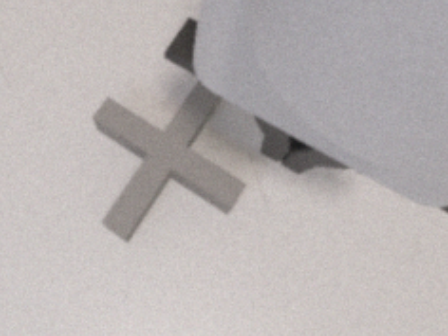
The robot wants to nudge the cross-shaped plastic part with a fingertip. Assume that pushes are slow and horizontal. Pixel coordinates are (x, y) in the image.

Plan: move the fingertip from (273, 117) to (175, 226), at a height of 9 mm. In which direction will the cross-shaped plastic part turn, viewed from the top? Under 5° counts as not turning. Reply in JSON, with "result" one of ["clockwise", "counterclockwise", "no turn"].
{"result": "clockwise"}
